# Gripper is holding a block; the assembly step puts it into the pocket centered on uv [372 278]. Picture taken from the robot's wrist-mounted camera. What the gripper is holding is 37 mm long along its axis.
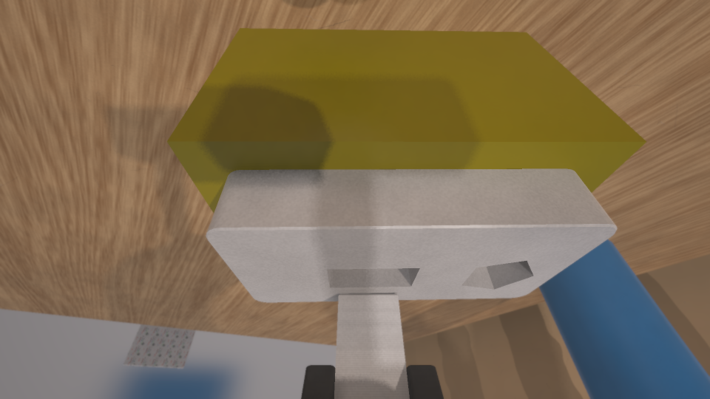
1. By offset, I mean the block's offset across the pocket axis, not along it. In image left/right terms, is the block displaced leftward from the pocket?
Yes
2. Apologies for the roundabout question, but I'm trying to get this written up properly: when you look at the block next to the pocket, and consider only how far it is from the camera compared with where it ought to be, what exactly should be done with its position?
Move it closer to the camera
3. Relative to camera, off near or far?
Far
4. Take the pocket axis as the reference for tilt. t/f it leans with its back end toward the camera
true
